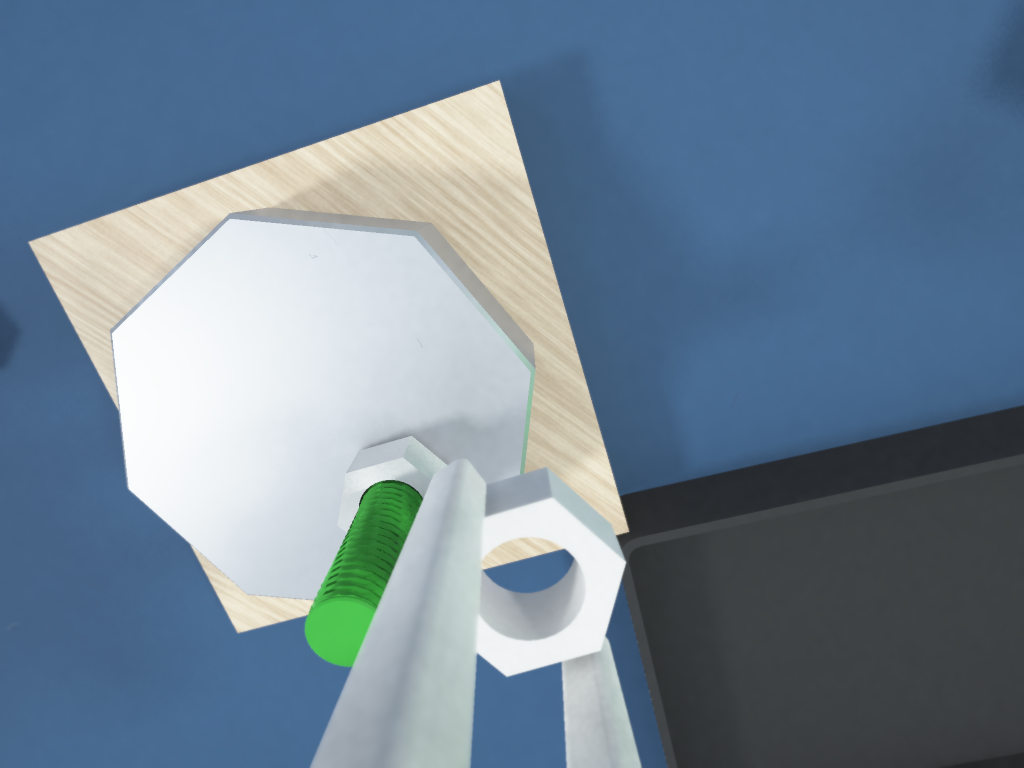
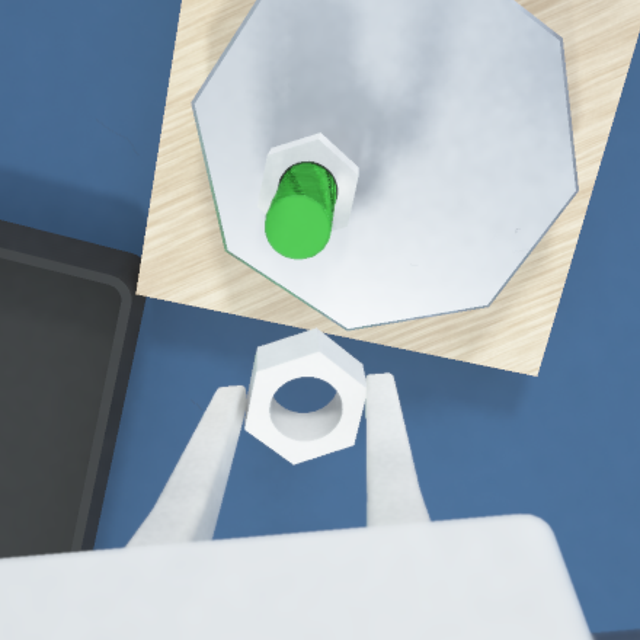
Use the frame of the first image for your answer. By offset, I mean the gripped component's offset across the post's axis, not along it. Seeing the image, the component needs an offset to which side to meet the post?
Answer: The left

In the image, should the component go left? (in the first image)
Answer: Yes

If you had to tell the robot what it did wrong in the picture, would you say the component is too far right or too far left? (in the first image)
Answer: I'd say it's too far right.

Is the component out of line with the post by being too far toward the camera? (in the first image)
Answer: Yes

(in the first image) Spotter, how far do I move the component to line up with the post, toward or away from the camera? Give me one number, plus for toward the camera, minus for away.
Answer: -19.5 mm

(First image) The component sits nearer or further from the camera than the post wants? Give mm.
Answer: Nearer, 19.5 mm.

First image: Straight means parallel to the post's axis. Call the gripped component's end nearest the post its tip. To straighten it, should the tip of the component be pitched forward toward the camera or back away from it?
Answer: The tip should be pitched forward toward the camera.

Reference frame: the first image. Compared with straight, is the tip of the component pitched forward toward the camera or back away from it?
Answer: The tip is pitched back away from the camera.
